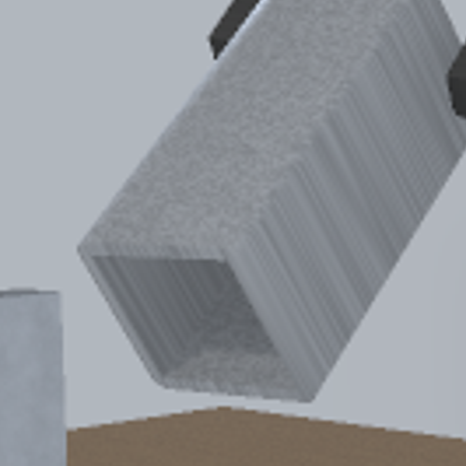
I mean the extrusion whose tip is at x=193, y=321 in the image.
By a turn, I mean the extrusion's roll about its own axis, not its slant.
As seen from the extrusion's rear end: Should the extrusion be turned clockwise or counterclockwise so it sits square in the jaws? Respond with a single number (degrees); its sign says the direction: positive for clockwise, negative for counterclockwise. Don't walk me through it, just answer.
-15

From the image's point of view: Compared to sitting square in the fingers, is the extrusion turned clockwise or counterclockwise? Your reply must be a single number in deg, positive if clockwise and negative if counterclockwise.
-15
